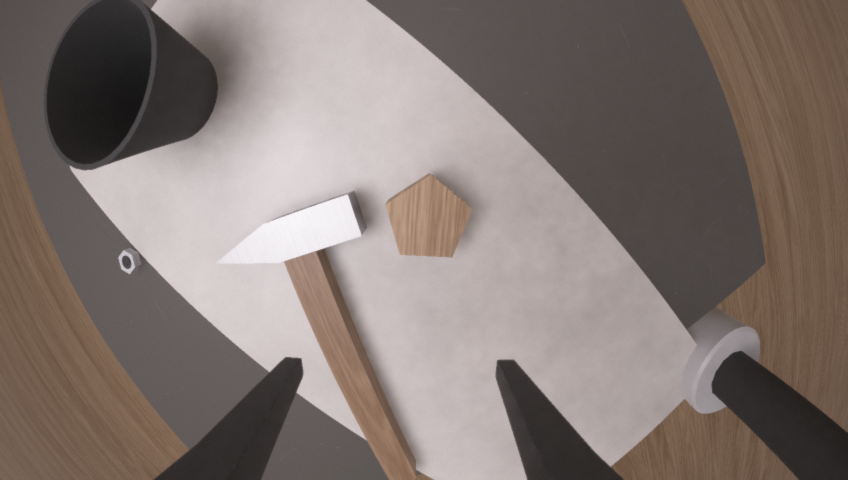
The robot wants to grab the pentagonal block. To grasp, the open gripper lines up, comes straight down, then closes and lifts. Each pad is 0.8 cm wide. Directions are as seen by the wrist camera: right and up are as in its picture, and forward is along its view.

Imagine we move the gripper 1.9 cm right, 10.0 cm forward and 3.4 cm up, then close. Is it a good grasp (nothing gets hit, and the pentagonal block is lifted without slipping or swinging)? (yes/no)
no

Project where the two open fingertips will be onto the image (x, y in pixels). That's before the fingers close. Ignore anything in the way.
(383, 258) and (497, 258)

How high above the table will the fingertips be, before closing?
0.9 cm

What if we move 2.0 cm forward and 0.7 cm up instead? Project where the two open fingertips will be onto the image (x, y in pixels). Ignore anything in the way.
(317, 334) and (488, 335)

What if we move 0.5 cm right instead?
(316, 366) and (510, 367)
